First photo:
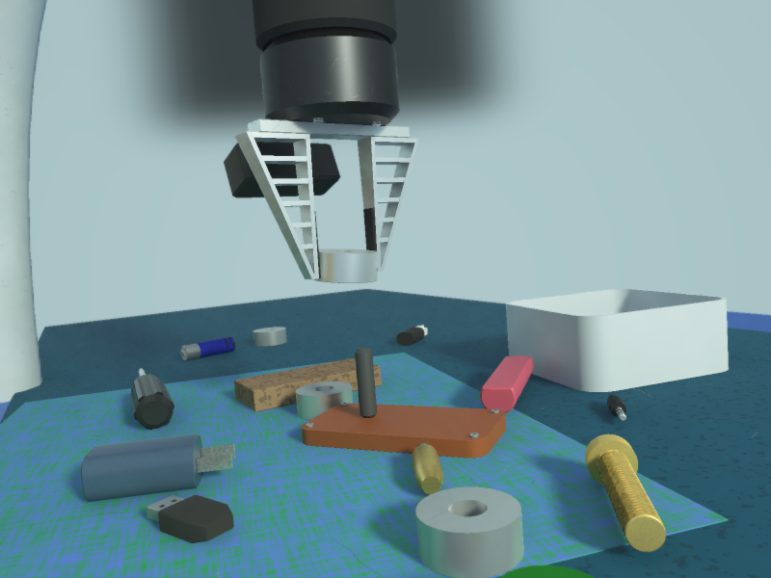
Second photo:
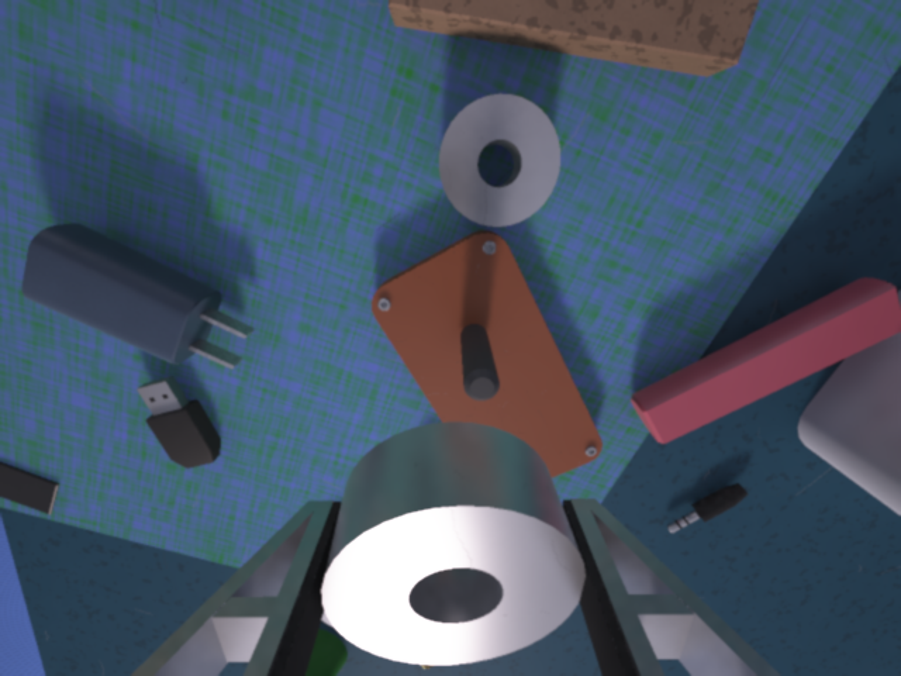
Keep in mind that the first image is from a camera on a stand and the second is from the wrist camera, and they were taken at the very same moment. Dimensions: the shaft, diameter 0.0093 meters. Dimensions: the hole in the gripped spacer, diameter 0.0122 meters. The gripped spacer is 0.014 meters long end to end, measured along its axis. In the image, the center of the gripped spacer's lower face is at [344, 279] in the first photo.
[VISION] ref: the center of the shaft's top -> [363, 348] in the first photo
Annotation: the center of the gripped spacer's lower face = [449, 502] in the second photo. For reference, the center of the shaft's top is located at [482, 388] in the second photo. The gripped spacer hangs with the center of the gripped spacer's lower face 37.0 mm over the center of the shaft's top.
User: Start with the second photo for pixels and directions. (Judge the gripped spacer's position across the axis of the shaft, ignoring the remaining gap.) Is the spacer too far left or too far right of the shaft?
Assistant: left
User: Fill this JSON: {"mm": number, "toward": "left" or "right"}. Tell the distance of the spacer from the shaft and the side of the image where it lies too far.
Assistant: {"mm": 8.2, "toward": "left"}
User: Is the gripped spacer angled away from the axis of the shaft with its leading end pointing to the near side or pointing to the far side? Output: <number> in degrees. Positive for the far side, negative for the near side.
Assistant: -6
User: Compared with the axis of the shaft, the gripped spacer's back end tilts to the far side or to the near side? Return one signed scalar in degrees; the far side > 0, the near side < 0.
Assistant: 6
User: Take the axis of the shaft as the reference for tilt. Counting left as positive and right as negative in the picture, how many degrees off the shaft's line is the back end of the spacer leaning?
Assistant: -3°
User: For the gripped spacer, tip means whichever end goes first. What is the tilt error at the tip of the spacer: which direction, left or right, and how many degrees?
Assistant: Left, 3°
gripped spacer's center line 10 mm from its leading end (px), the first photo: [344, 259]
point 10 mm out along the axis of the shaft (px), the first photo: [361, 329]
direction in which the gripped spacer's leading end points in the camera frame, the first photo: [-0.03, 0.99, 0.13]
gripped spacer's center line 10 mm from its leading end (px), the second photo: [453, 563]
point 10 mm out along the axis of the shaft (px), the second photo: [485, 410]
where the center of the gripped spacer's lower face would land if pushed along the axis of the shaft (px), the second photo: [449, 388]
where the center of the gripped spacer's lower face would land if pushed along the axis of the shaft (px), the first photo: [350, 350]
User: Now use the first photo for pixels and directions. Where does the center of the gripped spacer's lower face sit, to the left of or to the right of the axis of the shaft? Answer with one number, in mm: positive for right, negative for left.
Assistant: -6.7
